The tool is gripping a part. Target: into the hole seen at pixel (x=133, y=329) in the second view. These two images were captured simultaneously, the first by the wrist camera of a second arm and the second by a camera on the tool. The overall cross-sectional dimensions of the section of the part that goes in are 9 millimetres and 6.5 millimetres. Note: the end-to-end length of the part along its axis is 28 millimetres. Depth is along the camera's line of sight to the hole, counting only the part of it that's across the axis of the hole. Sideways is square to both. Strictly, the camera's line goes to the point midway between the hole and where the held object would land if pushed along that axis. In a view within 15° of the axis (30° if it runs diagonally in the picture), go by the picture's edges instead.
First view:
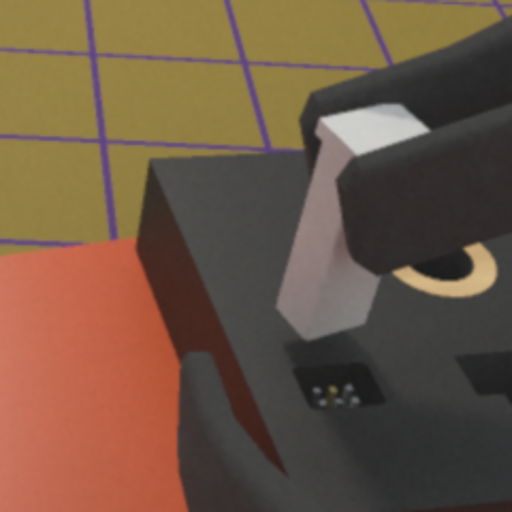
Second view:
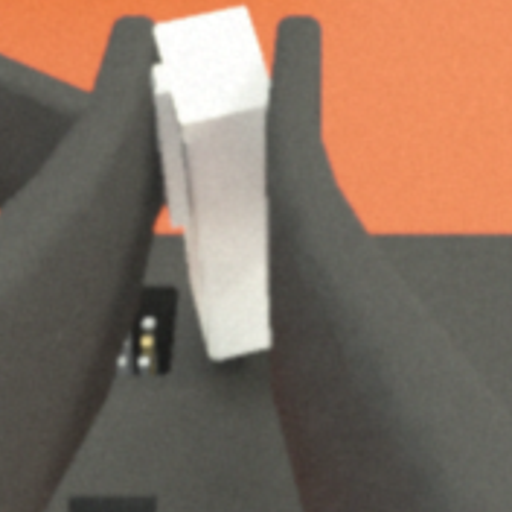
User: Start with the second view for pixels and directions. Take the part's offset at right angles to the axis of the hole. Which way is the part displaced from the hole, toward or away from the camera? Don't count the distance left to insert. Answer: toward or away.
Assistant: toward
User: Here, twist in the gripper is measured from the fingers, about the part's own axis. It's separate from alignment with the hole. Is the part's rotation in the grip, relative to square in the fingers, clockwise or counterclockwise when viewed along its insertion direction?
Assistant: Counterclockwise
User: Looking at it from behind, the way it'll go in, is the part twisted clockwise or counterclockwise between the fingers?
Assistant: counterclockwise
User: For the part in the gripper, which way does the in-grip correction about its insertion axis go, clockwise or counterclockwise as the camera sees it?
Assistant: clockwise
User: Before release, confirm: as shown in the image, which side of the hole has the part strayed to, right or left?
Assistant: Right
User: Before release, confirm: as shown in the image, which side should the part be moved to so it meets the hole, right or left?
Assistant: Left
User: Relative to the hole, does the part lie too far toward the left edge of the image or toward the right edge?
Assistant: It lies too far toward the right edge.
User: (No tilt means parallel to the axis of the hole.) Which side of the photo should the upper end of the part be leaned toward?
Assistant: The right.
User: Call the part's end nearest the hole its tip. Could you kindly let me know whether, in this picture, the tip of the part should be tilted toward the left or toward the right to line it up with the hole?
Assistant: The tip should be tilted toward the left.
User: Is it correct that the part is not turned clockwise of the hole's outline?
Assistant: Yes
